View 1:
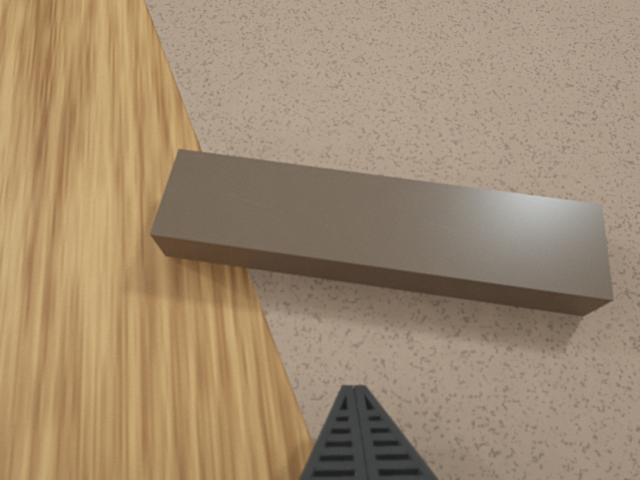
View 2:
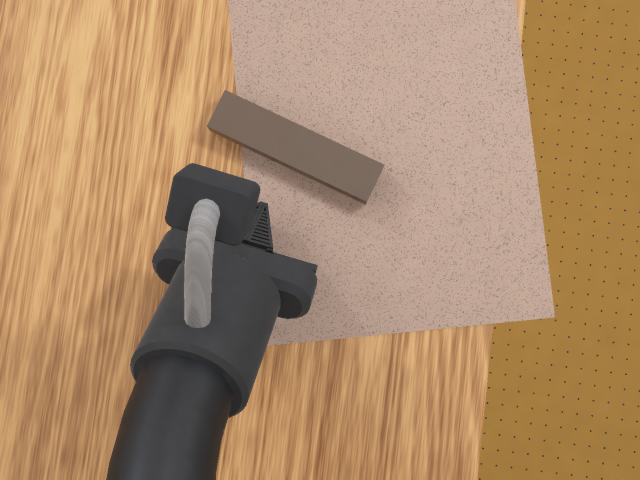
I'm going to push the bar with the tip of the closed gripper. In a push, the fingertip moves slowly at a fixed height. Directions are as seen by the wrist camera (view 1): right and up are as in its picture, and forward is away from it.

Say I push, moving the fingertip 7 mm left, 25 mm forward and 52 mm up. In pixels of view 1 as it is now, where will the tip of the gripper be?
[324, 202]

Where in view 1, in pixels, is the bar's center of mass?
[377, 231]

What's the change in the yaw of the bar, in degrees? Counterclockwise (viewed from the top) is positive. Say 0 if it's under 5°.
-22
